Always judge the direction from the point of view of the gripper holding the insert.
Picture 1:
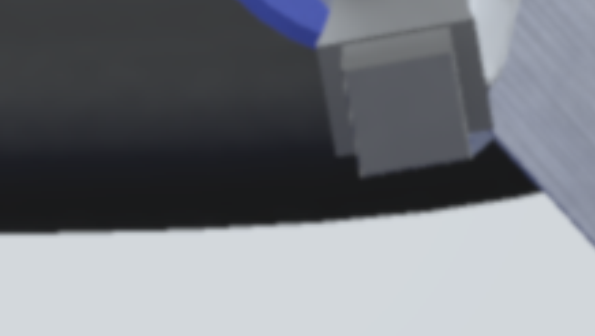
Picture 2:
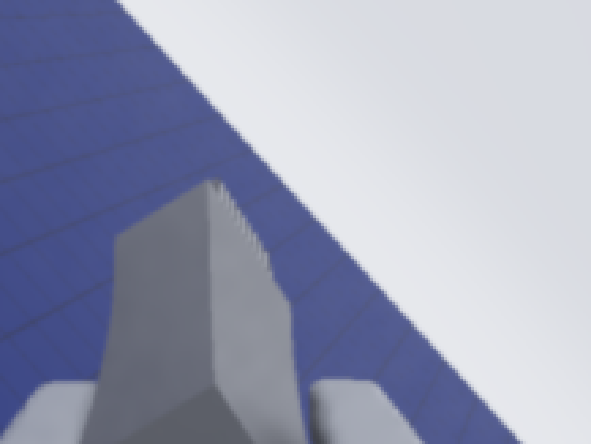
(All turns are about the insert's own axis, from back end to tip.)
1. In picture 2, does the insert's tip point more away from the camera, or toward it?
away
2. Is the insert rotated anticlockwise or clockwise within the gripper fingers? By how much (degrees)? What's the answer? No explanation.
32° anticlockwise
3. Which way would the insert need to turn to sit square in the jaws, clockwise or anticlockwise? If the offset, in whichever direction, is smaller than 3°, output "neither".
clockwise
